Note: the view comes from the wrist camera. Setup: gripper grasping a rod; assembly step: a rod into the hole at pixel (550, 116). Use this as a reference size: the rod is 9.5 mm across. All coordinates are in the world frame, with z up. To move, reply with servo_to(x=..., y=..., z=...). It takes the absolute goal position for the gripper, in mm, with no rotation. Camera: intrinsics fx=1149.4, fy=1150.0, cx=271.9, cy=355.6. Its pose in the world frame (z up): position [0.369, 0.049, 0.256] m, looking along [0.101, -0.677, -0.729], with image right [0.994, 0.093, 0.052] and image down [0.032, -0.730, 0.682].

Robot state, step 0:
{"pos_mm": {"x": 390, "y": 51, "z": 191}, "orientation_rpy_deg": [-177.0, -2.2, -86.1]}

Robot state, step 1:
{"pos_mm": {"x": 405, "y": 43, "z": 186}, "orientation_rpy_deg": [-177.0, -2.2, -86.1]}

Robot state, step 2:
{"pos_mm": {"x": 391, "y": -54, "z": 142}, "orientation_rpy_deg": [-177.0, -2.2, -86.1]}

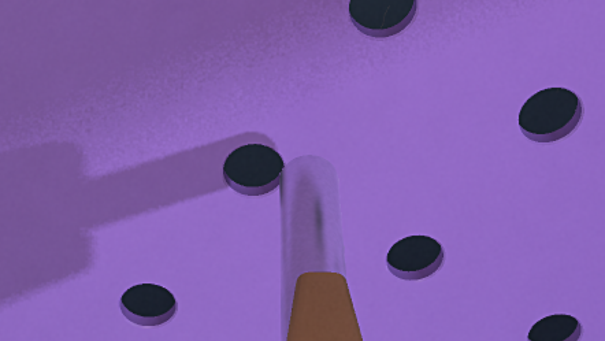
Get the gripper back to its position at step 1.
servo_to(x=405, y=43, z=186)

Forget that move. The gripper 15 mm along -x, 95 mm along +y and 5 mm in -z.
servo_to(x=376, y=41, z=137)
